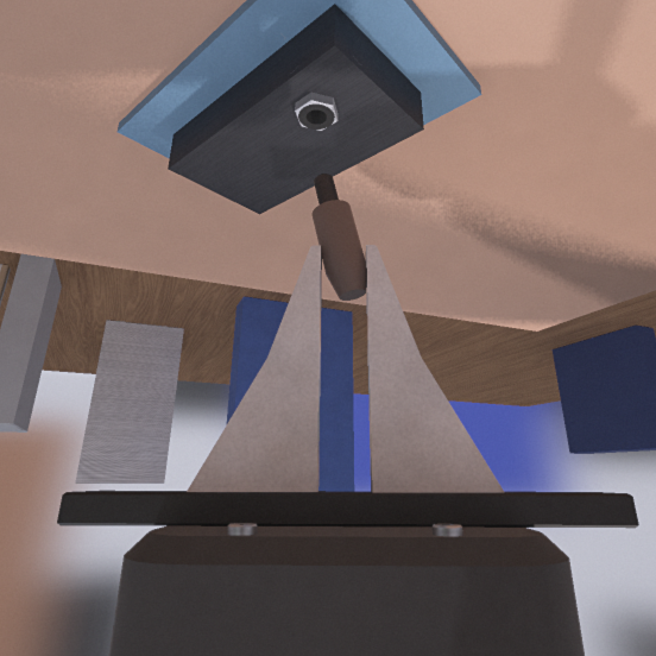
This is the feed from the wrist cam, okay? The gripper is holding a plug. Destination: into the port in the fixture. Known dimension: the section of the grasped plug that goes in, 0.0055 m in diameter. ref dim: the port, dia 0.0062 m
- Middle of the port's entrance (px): [316, 117]
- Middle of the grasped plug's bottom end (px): [322, 177]
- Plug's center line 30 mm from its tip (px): [347, 274]
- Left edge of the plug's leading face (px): [315, 178]
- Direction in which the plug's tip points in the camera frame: [-0.22, -0.90, 0.38]

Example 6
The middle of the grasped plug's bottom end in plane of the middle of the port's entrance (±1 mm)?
No
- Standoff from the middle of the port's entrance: 23 mm
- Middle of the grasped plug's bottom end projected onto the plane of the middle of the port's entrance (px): [323, 112]
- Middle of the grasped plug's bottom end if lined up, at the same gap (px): [315, 181]

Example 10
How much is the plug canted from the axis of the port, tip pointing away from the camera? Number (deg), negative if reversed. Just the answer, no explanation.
1

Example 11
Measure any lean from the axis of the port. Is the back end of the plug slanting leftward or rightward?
It slants rightward.

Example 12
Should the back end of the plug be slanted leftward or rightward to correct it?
It should be slanted leftward.

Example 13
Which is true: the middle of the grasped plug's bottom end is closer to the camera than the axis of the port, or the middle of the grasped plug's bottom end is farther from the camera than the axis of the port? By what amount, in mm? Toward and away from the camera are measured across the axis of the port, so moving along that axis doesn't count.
Closer, 2 mm

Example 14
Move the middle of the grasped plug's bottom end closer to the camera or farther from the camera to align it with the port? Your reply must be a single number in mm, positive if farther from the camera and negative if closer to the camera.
2
